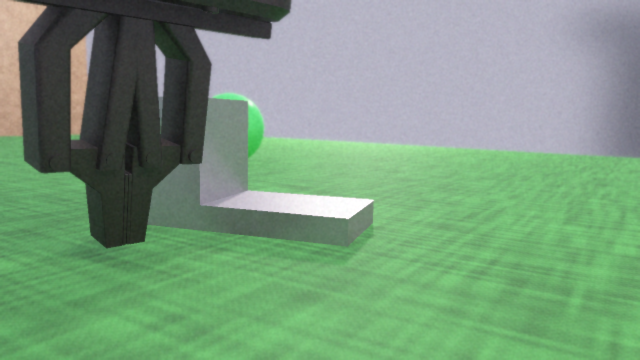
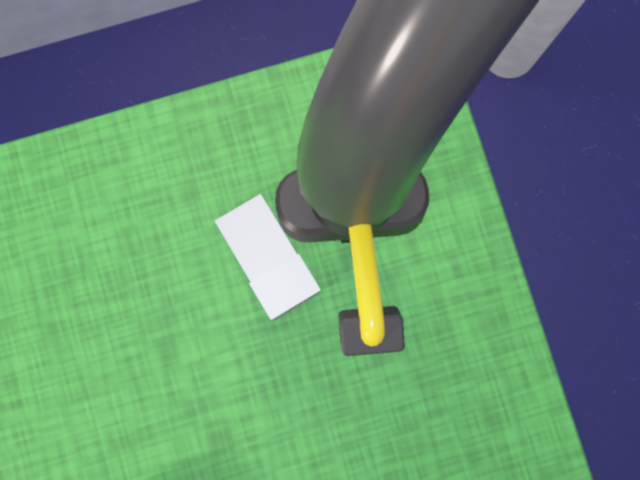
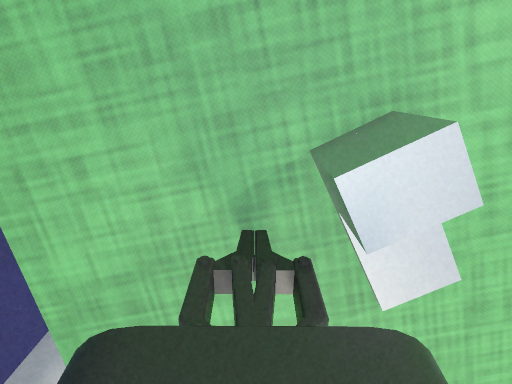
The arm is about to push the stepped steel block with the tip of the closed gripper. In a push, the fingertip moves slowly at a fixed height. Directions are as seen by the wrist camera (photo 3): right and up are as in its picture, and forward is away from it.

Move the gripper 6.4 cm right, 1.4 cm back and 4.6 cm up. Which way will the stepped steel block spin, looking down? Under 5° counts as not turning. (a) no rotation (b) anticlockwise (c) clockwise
c
